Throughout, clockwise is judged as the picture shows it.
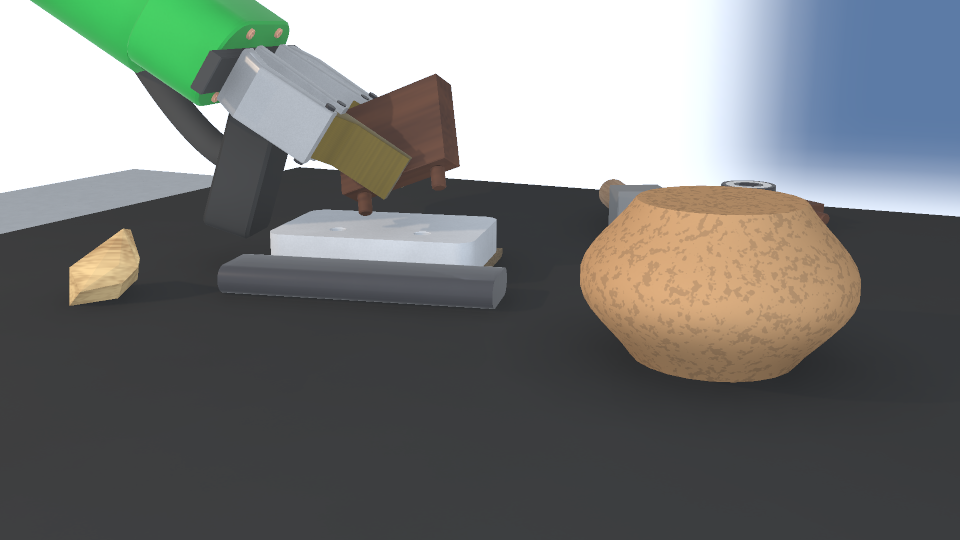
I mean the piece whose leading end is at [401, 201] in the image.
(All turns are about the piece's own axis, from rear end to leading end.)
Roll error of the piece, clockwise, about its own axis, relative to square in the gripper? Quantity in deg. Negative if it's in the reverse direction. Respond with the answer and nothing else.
-15
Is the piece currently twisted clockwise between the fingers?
No
